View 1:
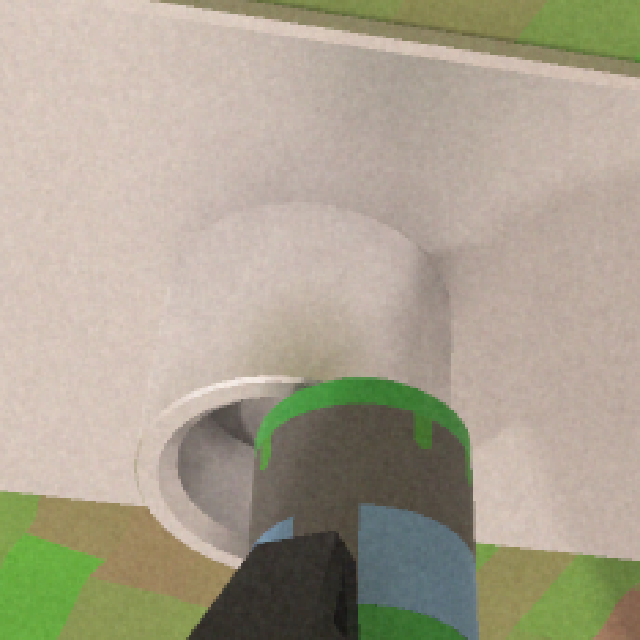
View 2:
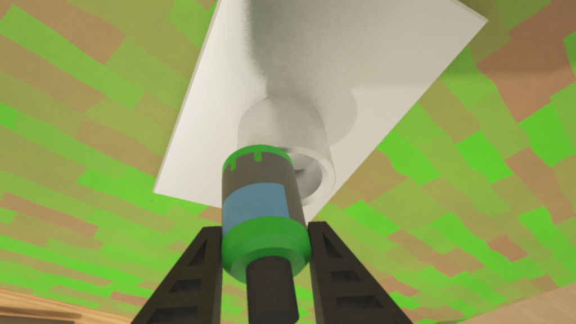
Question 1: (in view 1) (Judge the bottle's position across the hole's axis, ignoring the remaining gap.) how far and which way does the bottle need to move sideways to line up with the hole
6.8 mm left

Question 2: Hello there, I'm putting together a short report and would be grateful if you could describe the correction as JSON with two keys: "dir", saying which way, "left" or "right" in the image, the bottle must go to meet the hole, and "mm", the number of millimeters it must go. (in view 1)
{"dir": "left", "mm": 6.8}

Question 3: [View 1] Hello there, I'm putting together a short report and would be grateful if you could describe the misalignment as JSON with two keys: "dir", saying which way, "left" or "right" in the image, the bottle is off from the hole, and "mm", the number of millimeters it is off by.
{"dir": "right", "mm": 6.8}

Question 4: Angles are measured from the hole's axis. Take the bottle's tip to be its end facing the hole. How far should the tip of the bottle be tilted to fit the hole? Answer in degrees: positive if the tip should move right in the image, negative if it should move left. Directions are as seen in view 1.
+2°

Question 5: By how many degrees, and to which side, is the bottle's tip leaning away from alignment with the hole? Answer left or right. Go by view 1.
2 degrees, left

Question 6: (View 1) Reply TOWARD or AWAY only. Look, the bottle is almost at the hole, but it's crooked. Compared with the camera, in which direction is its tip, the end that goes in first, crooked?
TOWARD

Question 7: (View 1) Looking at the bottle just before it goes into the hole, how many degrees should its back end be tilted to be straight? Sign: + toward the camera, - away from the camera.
+3°

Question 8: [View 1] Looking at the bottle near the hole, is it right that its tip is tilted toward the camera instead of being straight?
Yes

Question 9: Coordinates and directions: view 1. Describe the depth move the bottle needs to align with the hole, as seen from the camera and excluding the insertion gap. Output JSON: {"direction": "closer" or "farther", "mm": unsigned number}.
{"direction": "farther", "mm": 12.8}

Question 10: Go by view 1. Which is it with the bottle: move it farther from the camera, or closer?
Move it farther from the camera, 12.8 mm.
